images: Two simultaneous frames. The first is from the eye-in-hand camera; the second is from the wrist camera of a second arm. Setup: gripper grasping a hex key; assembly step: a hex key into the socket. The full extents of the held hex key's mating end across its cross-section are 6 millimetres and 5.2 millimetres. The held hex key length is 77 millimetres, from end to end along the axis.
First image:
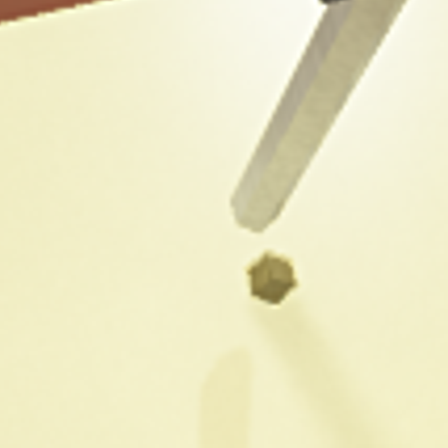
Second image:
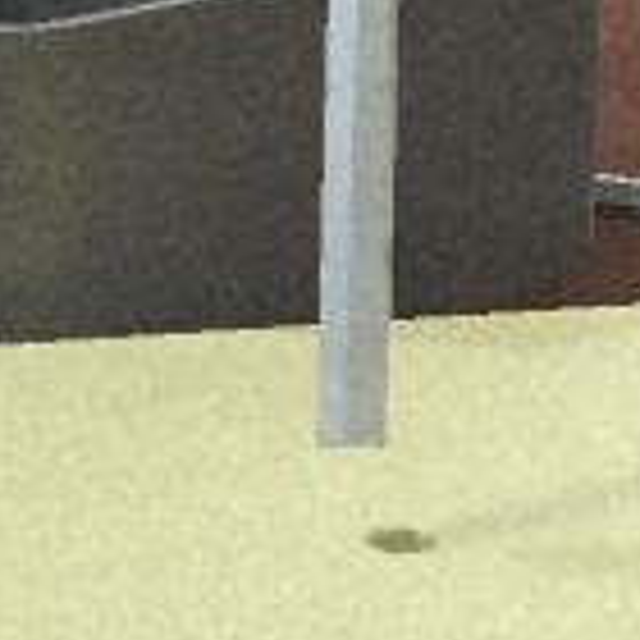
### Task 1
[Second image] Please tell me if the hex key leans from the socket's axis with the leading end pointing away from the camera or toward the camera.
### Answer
Toward
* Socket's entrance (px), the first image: (271, 277)
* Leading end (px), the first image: (252, 210)
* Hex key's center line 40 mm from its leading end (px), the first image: (354, 24)
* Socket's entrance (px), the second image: (402, 538)
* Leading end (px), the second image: (351, 448)
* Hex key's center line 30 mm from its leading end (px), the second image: (361, 80)
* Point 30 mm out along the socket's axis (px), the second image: (404, 189)
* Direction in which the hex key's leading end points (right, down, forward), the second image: [-0.03, 1.00, 0.03]
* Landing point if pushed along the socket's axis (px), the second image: (351, 544)
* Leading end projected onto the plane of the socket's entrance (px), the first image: (261, 243)
